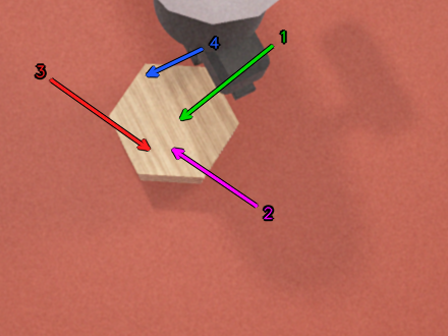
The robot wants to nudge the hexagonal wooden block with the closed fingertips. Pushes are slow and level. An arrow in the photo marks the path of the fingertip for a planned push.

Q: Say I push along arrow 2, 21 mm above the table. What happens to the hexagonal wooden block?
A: It slides, and turns clockwise by about 25° (seen from above).
